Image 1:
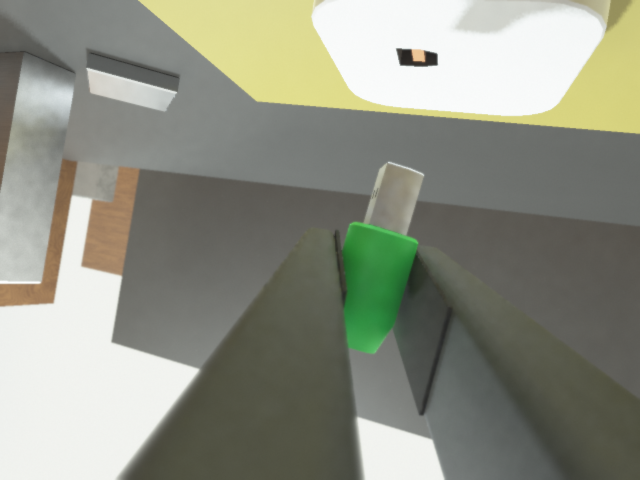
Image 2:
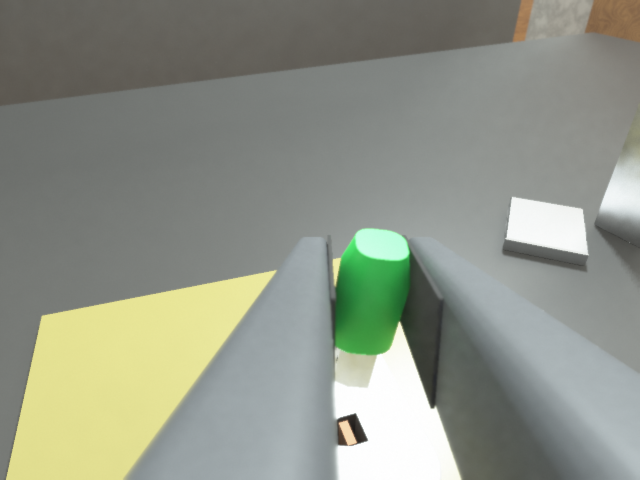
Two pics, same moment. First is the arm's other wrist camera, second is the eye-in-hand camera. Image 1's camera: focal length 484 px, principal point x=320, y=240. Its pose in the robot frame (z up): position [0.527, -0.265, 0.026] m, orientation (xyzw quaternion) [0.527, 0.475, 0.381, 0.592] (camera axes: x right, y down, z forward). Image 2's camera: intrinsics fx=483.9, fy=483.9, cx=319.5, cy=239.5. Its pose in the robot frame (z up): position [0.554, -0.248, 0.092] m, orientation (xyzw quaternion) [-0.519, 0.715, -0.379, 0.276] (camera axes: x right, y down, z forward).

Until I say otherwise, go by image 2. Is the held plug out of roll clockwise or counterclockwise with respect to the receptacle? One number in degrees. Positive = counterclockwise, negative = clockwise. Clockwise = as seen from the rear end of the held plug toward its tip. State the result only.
-18

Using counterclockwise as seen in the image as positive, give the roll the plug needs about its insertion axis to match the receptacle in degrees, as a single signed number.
18
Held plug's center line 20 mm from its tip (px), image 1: x=371, y=272
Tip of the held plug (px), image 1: x=402, y=170
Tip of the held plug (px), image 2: x=349, y=372
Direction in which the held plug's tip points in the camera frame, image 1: [0.29, -0.96, 0.02]
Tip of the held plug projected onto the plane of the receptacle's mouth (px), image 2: x=346, y=433
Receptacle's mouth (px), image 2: x=347, y=430
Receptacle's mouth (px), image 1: x=417, y=58
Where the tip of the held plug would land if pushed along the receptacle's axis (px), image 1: x=420, y=57
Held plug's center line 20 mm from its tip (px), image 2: x=366, y=303
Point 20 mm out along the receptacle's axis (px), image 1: x=400, y=162

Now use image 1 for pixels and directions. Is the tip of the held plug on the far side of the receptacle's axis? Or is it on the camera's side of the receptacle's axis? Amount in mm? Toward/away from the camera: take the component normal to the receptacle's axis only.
0.7 mm to the camera's side

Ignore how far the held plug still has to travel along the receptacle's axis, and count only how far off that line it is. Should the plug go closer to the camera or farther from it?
Farther

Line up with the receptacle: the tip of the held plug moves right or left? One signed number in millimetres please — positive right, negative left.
-0.5

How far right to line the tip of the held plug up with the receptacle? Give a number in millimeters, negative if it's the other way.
-0.5

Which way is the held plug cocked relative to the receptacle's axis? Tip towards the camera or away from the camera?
Away

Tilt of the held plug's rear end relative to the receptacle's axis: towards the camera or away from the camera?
Towards
